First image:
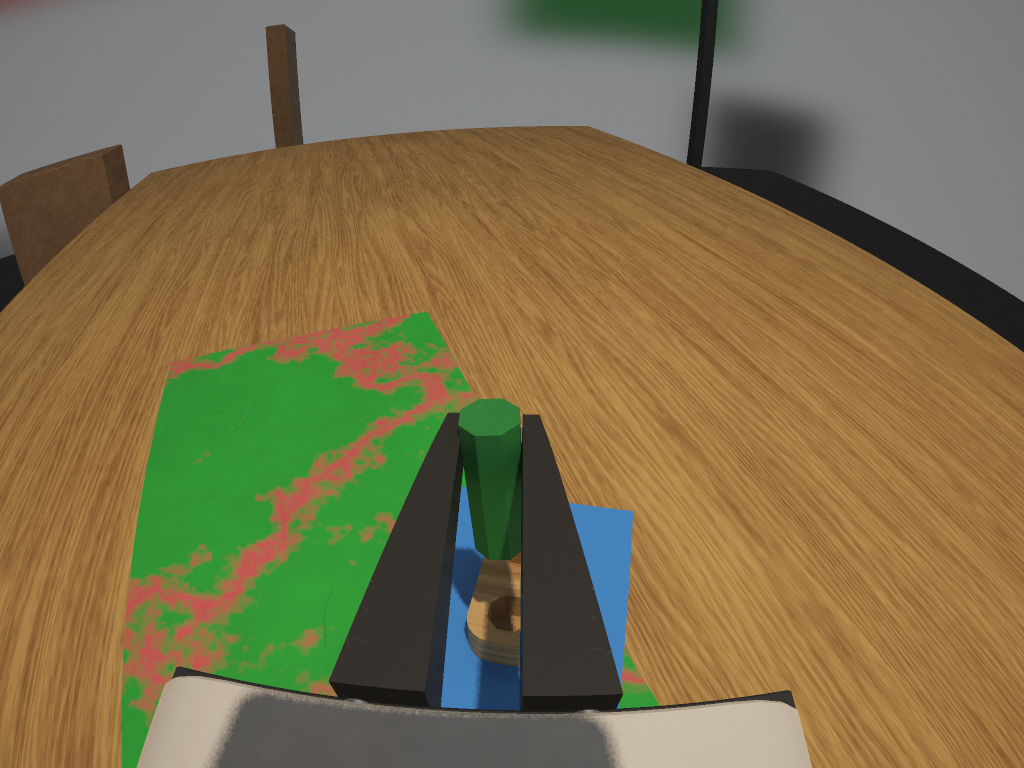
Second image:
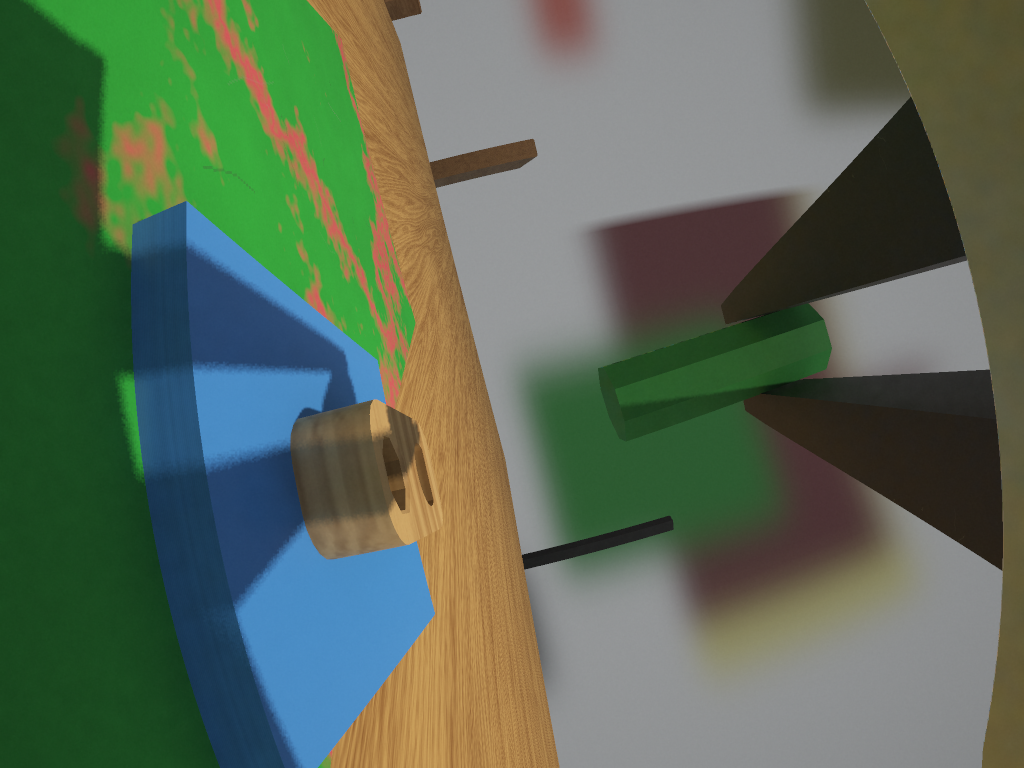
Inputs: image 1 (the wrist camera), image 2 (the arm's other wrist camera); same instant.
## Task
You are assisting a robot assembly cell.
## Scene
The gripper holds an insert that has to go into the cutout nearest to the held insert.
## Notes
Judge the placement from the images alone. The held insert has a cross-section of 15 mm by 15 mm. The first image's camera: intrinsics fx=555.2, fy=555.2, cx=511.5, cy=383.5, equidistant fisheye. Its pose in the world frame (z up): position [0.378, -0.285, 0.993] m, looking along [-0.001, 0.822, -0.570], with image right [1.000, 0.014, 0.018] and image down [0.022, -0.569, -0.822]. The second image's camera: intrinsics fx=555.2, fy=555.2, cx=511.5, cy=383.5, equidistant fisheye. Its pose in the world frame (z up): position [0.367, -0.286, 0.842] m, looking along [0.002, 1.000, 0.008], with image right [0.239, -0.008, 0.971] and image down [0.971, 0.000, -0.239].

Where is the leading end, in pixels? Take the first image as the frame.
(500, 540)
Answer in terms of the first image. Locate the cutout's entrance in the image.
(509, 611)
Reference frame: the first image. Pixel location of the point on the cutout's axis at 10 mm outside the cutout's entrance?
(509, 597)
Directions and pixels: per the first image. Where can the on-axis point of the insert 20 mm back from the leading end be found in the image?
(496, 494)
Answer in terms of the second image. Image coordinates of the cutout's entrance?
(397, 472)
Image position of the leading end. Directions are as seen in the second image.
(611, 404)
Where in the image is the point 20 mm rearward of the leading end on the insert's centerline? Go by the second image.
(702, 373)
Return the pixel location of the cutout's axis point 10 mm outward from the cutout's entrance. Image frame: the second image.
(444, 461)
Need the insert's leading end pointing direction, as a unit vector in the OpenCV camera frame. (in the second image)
[-0.95, 0.30, -0.02]
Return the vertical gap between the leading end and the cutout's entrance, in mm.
45.0
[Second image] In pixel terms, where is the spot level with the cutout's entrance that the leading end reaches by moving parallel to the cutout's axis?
(390, 458)
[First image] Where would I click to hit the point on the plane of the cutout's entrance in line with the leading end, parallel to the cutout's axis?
(500, 617)
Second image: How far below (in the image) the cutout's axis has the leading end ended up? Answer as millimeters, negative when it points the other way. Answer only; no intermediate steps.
-3.1
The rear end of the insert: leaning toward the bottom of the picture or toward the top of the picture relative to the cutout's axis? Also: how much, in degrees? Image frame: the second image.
4° up
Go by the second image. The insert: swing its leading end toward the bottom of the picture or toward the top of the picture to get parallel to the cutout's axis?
up
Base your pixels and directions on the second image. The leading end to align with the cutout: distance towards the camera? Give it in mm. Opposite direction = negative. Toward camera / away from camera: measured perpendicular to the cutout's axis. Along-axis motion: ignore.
-2.7
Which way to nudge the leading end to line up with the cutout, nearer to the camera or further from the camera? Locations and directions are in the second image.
further
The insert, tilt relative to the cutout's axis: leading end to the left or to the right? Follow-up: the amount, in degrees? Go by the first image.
4° right
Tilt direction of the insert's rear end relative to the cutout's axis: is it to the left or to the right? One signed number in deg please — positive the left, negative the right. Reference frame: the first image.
+4
